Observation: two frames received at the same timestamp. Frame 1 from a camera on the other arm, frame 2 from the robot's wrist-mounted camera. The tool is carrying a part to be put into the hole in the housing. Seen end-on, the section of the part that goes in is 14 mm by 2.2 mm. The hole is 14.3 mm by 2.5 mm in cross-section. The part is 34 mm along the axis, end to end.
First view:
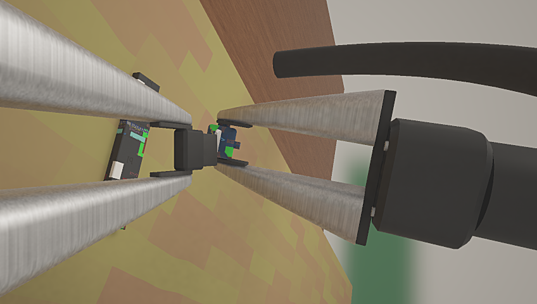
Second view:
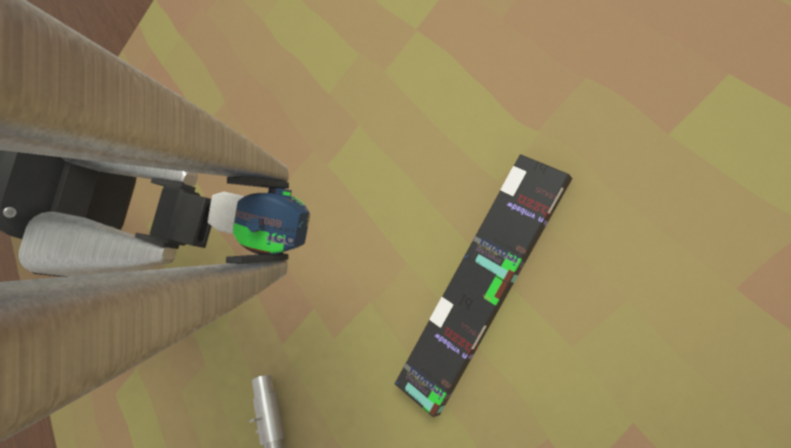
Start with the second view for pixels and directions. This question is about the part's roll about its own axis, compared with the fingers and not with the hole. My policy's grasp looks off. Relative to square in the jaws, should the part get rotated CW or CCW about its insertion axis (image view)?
CW
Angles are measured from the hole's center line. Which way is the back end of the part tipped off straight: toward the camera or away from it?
The back end is tipped away from the camera.
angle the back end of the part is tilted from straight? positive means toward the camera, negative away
-27°
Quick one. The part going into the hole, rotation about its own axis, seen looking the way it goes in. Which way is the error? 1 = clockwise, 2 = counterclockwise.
2
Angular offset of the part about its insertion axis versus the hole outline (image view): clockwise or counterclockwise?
counterclockwise
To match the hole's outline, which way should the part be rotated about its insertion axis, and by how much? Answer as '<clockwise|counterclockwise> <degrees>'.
clockwise 11
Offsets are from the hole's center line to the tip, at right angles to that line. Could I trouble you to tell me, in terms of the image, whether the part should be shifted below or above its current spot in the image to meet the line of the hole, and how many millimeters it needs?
Below, 5.2 mm
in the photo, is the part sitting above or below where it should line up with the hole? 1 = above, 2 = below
1
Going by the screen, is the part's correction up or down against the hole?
The correction is down on the screen.
